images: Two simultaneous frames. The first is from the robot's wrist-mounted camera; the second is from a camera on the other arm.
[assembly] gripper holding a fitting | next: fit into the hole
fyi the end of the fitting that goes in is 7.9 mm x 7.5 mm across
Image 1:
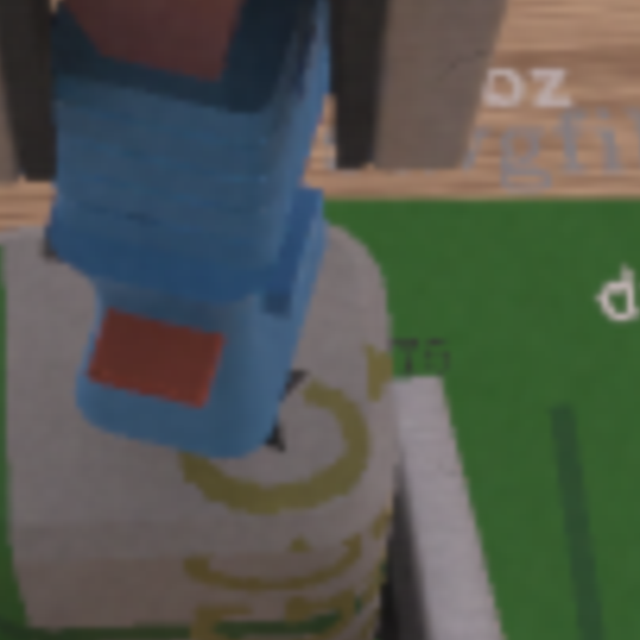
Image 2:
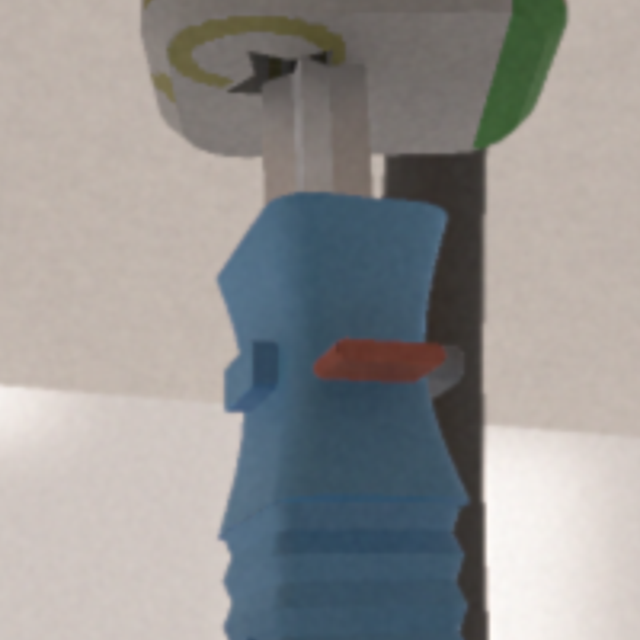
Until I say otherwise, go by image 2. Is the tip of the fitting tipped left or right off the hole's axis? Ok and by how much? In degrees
0 degrees

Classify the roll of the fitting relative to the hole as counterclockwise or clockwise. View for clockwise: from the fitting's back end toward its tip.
Clockwise

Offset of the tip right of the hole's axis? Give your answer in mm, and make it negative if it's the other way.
2.0

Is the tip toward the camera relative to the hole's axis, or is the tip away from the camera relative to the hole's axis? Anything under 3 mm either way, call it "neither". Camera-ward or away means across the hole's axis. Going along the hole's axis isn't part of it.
neither
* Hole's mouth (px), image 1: [235, 396]
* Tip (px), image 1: [206, 412]
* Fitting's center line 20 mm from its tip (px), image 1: [199, 253]
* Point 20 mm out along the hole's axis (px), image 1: [232, 237]
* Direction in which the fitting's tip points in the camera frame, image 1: [0.00, 0.28, 0.96]
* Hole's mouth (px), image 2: [291, 79]
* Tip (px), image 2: [318, 81]
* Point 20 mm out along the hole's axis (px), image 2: [299, 337]
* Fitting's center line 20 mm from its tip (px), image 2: [329, 344]
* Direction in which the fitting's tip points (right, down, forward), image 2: [-0.05, -0.93, 0.36]
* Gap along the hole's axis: 1.0 mm
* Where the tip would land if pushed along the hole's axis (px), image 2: [317, 68]
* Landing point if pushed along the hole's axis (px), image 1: [207, 419]

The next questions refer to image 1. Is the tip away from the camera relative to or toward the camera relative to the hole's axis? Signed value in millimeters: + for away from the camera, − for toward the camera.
-1.6

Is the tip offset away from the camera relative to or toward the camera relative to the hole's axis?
Toward
